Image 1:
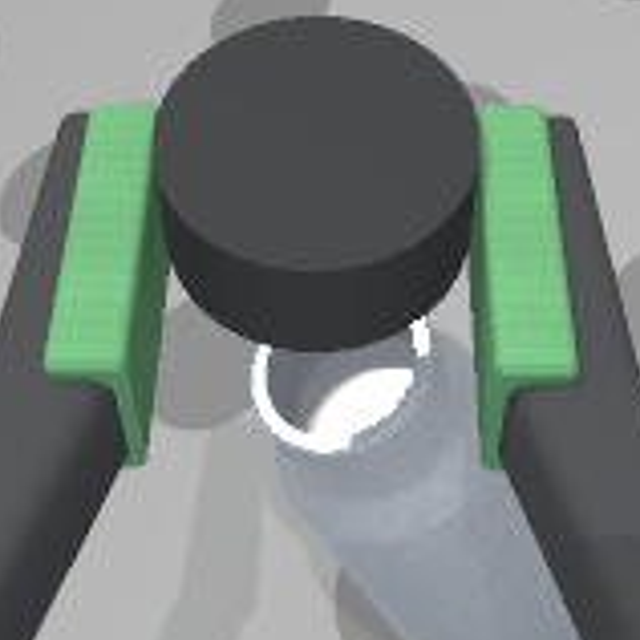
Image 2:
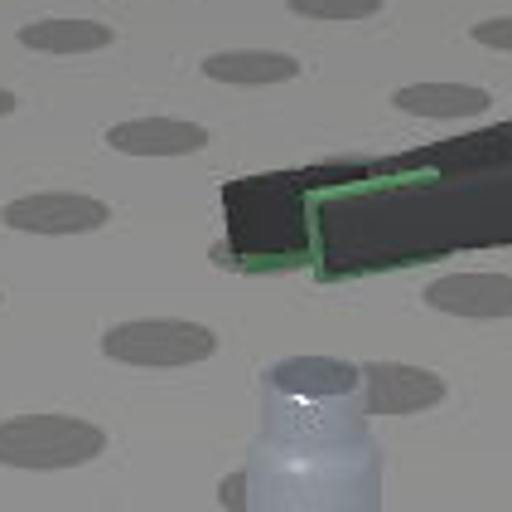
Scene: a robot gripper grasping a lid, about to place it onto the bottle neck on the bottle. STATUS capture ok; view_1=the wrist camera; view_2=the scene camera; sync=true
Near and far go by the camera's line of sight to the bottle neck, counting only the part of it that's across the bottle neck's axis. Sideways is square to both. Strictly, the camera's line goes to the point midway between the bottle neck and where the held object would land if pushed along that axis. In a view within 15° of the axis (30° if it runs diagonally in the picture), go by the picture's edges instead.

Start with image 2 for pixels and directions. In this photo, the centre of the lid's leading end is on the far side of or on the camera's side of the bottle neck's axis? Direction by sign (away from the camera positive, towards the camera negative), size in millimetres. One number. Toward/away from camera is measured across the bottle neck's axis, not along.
5

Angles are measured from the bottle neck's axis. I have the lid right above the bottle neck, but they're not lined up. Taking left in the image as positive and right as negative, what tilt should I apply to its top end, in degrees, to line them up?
-9°

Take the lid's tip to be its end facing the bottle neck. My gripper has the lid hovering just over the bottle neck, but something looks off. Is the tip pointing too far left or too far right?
Too far right.

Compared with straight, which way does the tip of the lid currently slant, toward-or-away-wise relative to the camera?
Toward the camera

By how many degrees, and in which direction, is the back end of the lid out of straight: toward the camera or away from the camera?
16°, away from the camera

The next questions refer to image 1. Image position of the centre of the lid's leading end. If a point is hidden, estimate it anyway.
(318, 219)

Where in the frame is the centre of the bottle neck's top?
(339, 361)

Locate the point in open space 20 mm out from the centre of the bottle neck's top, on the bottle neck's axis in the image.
(264, 248)

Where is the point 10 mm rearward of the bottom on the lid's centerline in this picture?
(316, 142)

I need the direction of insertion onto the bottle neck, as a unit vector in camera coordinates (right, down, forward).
[0.32, 0.66, 0.68]

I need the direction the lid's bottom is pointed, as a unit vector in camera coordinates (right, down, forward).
[0.00, 0.70, 0.71]

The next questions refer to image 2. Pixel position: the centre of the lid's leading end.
(302, 241)

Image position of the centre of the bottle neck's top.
(315, 376)

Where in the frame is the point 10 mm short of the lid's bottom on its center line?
(294, 183)

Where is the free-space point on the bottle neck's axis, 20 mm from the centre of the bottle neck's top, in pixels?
(316, 269)

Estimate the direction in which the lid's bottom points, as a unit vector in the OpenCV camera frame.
[0.14, 0.96, 0.24]

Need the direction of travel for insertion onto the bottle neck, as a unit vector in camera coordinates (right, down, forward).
[-0.01, 0.86, 0.50]

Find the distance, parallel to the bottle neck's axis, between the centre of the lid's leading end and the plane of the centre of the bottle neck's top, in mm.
23 mm

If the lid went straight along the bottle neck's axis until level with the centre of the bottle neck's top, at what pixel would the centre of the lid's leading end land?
(301, 363)

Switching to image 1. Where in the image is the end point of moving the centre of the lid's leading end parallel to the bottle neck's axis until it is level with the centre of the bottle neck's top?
(398, 354)

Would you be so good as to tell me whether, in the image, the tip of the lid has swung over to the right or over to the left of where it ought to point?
It has swung 17° over to the left.

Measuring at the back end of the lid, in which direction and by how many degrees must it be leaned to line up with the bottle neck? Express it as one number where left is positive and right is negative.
+17°
